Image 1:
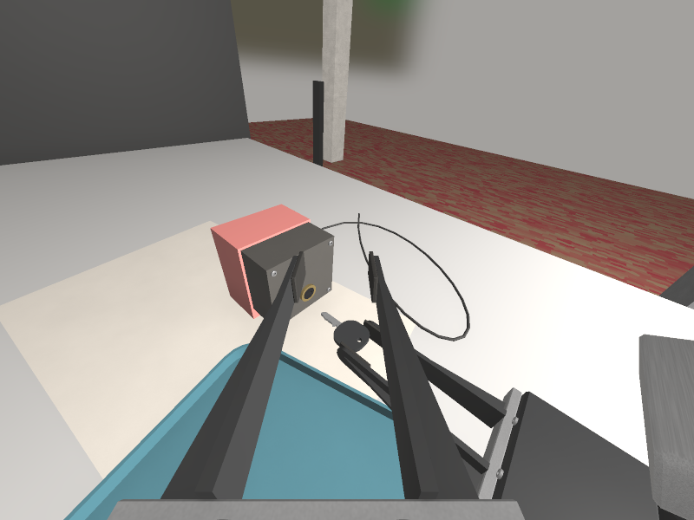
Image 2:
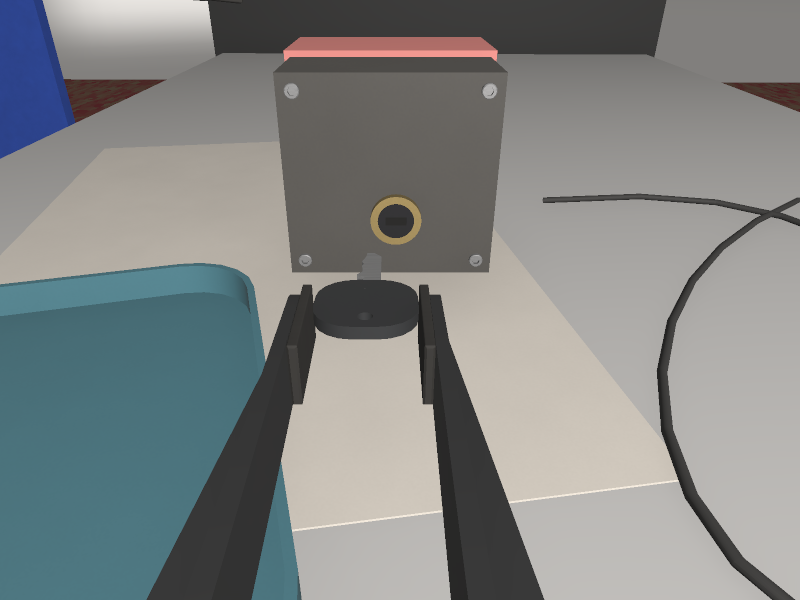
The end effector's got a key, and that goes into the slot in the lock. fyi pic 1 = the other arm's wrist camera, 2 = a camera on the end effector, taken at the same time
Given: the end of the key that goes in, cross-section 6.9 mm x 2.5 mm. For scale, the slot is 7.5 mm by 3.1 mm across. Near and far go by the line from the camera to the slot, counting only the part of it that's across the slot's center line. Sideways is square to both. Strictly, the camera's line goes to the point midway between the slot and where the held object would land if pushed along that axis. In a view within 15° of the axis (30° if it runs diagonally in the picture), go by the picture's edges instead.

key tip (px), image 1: [321, 313]
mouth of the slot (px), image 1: [309, 293]
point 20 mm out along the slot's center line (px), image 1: [323, 304]
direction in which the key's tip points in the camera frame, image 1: [-0.75, -0.40, 0.53]
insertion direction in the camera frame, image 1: [-0.75, -0.44, 0.49]
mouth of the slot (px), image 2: [395, 221]
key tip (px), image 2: [370, 256]
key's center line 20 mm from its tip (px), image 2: [368, 282]
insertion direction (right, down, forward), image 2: [0.00, -0.51, 0.86]
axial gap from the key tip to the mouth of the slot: 25.9 mm
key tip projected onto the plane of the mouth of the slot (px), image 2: [372, 225]
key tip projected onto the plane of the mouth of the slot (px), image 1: [302, 298]

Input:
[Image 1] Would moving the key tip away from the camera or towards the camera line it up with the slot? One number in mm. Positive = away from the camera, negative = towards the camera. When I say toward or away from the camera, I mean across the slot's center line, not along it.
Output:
3.2

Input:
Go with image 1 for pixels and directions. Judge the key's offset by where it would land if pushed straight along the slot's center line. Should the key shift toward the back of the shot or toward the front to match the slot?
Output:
Toward the back

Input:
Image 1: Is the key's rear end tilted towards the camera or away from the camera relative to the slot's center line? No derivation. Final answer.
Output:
towards

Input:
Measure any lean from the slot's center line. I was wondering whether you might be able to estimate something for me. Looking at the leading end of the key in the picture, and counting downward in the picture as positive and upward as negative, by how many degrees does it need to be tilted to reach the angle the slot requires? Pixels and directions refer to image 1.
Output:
-1.7°

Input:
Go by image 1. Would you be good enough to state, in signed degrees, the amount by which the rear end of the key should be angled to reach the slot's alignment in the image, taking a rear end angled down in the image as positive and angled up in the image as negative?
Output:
+1.7°

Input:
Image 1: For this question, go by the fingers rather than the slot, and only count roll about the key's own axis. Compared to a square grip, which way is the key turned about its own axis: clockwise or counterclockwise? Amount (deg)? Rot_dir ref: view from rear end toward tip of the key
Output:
0.0 degrees
